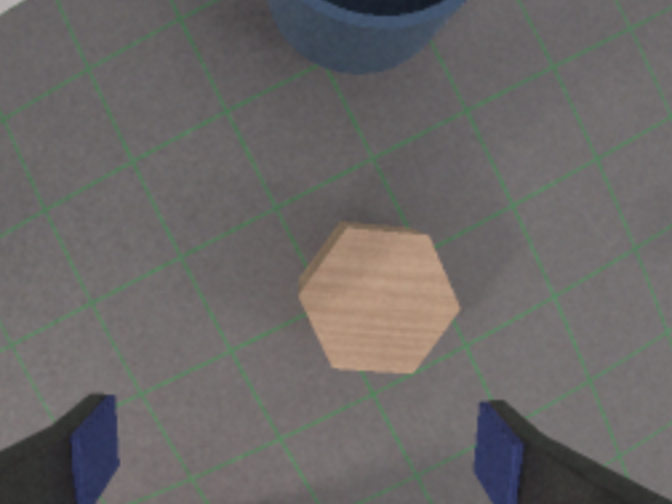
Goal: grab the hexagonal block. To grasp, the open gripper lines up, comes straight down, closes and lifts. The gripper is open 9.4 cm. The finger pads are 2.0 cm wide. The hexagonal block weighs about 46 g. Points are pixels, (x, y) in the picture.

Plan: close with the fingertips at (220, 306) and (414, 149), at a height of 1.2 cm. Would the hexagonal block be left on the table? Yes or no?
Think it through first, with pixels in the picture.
Way in: clear.
The fingers overlap it by 2.7 cm from their tips.
They meet a corner or a slope.
That's too steep for friction to hold.
Answer: Yes
